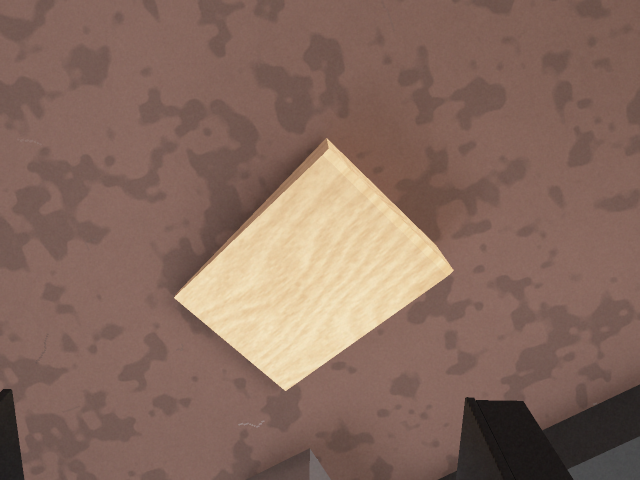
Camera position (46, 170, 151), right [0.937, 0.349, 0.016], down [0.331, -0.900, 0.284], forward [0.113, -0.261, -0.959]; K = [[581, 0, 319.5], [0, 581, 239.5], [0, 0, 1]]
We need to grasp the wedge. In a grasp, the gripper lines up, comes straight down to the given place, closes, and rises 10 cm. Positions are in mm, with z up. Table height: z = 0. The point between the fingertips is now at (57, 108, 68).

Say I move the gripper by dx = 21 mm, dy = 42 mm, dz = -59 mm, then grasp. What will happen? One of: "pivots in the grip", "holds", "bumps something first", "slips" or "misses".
bumps something first
